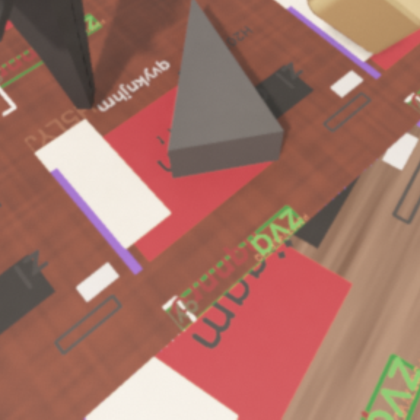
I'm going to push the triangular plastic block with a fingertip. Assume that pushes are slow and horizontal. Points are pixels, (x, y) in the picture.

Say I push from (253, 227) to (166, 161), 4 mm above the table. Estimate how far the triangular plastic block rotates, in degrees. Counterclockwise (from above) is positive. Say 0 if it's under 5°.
-26
